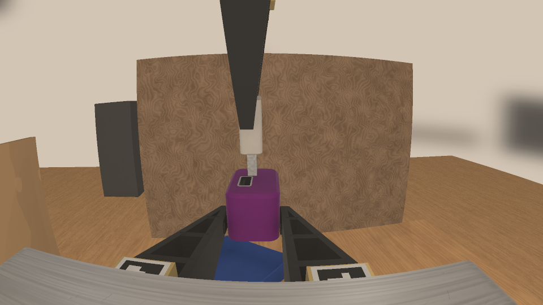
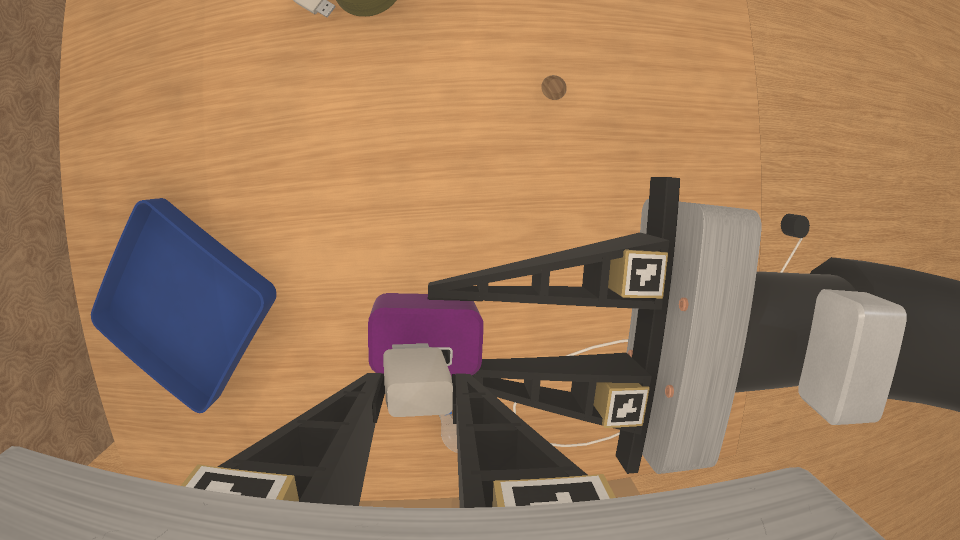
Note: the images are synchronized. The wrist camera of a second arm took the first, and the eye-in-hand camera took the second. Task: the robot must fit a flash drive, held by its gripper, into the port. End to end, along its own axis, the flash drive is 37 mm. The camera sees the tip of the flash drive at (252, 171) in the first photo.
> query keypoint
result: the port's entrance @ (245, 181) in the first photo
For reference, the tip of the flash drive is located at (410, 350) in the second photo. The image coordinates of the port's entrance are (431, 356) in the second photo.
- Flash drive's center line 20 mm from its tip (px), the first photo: (251, 133)
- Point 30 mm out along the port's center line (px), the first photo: (244, 119)
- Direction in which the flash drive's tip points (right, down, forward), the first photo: [0.01, 0.95, 0.32]
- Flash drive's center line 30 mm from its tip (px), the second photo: (418, 387)
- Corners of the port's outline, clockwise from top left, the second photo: (412, 348), (450, 349), (449, 363), (412, 363)
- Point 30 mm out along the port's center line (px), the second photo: (435, 393)
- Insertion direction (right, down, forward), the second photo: [-0.13, -0.18, 0.98]
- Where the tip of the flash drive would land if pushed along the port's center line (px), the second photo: (410, 347)
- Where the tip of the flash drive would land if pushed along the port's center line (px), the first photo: (252, 176)
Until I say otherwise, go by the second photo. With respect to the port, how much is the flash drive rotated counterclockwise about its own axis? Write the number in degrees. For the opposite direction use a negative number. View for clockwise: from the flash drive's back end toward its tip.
2.0
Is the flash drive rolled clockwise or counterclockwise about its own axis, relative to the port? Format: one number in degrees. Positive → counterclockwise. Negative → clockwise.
2.0
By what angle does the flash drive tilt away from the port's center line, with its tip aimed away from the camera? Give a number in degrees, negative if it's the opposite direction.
-0.9
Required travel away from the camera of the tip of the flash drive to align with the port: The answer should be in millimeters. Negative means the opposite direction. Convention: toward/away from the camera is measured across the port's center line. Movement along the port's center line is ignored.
3
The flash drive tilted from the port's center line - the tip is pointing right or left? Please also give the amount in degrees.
Left, 4.6°
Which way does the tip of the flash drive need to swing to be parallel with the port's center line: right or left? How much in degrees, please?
Right, 4.6°
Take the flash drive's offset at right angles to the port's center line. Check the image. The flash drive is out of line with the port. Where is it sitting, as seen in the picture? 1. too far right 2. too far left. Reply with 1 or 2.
2
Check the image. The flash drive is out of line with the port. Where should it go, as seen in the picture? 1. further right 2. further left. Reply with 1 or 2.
1
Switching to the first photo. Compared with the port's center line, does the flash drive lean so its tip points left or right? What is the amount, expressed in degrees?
Right, 1.1°
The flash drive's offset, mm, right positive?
4 mm
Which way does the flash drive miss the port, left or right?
right
